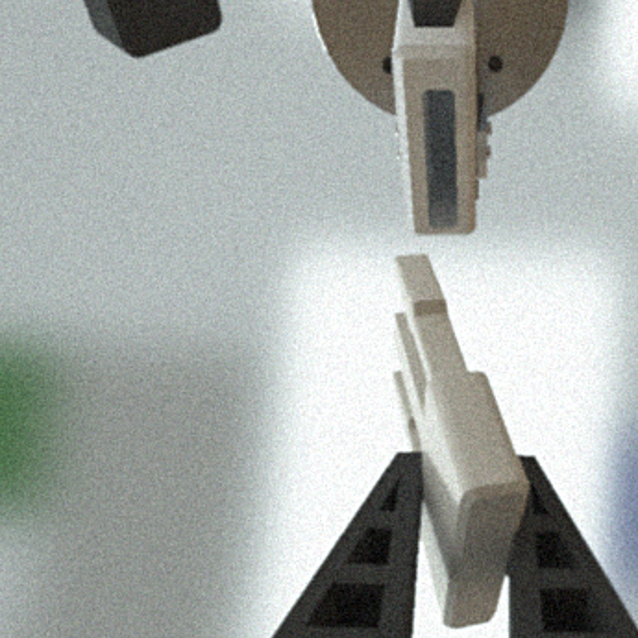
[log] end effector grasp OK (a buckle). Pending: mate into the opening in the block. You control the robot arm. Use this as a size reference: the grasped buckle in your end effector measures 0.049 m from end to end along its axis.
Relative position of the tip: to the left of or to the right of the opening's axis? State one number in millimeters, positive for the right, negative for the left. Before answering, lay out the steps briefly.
Tip at (408, 323), opening at (441, 163)
Gap along the axis ≈ 59.4 mm
Pushed straight in, it lands at (418, 154)
Its miss has a component of 22.9 px to the left
Scale that way ≈ 4.41 px/mm
Offset = 22.9 / 4.41 = 5.2 mm
Answer: -5.2

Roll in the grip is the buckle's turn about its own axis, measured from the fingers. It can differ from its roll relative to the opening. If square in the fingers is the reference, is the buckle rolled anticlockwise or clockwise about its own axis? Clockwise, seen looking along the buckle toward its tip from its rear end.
Clockwise

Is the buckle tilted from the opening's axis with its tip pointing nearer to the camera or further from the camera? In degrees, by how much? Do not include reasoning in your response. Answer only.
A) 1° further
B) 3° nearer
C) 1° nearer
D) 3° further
B

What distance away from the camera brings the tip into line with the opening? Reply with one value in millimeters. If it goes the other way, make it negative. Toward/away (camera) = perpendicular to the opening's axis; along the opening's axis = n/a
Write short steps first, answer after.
Tip at (408, 323), opening at (441, 163)
Gap along the axis ≈ 59.4 mm
Pushed straight in, it lands at (418, 154)
Its miss has a component of 7.6 px nearer to the camera
Scale that way ≈ 4.1 px/mm
Offset = 7.6 / 4.1 = 1.9 mm
Answer: 1.9

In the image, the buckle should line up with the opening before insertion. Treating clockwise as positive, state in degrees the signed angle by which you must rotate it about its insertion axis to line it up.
-5°

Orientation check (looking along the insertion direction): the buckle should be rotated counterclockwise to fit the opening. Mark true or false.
True

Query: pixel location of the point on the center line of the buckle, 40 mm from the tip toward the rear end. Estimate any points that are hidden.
(466, 514)

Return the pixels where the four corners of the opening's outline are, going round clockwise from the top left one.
(421, 89), (454, 89), (458, 228), (429, 228)

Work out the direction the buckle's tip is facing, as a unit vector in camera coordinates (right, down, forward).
[-0.26, -0.75, 0.61]

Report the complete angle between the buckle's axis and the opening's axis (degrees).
14°
